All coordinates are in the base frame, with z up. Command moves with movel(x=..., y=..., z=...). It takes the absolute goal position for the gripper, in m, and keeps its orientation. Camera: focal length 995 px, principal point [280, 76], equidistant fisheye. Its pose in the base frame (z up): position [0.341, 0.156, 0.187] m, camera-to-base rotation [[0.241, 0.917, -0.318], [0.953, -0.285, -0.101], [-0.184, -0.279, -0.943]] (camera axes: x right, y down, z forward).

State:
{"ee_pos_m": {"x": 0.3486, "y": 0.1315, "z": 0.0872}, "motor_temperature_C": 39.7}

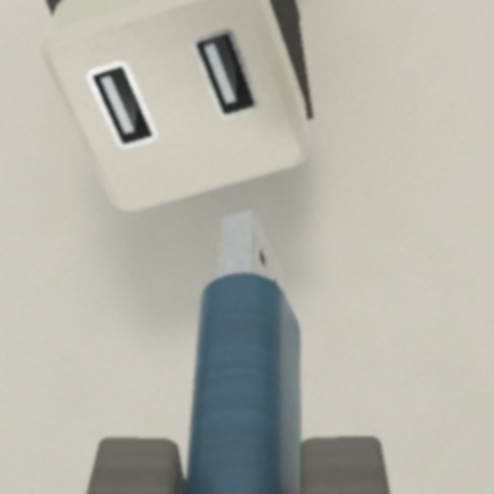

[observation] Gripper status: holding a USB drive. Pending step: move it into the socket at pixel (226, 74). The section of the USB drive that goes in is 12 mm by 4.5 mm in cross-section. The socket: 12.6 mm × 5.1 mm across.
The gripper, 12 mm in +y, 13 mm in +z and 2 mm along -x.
movel(x=0.3466, y=0.1435, z=0.1002)
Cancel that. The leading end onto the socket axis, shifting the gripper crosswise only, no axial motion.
movel(x=0.3397, y=0.1320, z=0.0962)
